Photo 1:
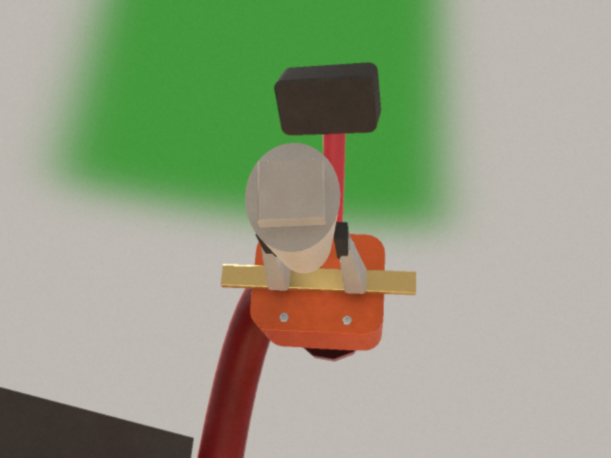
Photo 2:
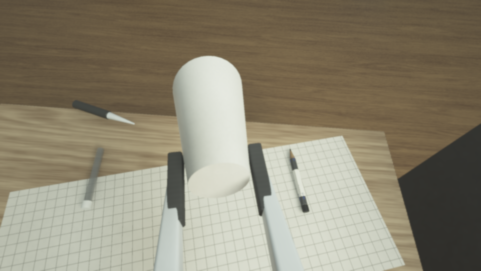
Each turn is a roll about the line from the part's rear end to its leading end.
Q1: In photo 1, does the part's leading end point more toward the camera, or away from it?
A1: Toward

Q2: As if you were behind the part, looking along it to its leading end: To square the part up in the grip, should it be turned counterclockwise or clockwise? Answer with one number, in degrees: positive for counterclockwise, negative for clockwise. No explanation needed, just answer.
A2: +5

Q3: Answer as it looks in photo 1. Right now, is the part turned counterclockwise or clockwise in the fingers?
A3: Counterclockwise
